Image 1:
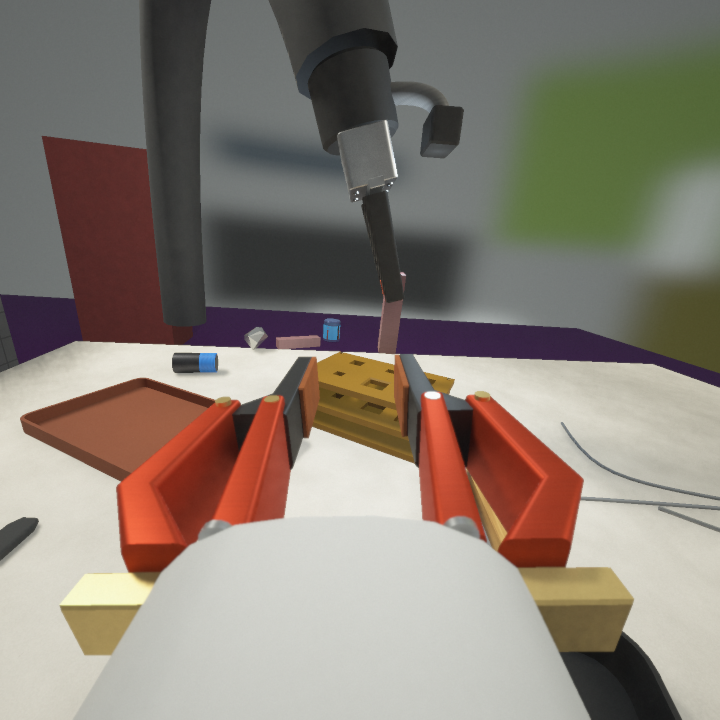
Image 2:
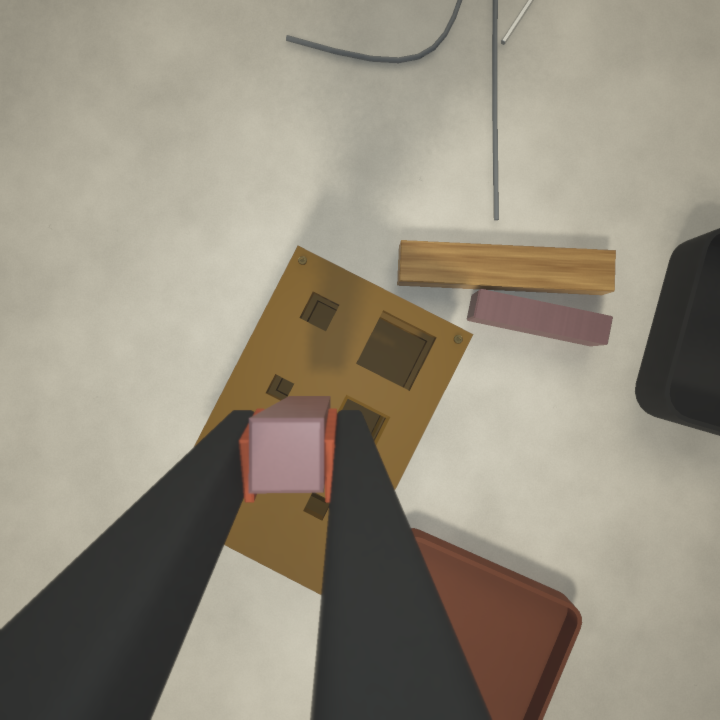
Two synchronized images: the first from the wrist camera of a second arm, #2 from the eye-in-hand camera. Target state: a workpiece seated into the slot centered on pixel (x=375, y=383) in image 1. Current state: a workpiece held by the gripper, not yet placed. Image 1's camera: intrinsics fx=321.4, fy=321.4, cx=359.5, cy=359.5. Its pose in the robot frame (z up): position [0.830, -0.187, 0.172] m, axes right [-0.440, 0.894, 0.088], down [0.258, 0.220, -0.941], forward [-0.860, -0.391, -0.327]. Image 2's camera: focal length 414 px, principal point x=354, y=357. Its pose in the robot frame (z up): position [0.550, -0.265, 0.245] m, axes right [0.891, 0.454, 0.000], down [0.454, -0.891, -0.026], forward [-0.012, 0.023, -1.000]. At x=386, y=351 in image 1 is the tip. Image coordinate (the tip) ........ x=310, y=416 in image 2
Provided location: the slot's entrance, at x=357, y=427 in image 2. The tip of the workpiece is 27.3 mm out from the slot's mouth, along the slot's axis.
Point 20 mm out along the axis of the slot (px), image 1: x=378, y=364
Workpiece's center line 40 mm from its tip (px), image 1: x=391, y=311
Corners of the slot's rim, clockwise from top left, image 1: x=361, y=384, x=370, y=377, x=389, y=382, x=381, y=389
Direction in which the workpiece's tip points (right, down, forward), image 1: [-0.09, 0.93, 0.36]
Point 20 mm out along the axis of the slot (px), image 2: x=357, y=434
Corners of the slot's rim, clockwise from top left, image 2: x=347, y=398, x=386, y=418, x=366, y=457, x=328, y=437
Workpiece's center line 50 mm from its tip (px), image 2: x=297, y=436
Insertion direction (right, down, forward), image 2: [0.00, 0.03, 1.00]
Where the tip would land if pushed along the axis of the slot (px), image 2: x=316, y=409
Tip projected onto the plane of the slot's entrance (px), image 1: x=383, y=376
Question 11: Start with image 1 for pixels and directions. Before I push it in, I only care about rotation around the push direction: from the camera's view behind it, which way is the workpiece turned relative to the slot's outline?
Counterclockwise
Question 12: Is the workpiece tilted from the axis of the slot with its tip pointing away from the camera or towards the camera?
Away
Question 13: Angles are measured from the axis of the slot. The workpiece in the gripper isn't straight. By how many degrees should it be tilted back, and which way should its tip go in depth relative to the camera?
2°, tip toward the camera
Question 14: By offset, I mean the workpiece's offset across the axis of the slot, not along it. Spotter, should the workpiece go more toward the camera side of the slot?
Yes
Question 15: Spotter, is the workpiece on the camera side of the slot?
No
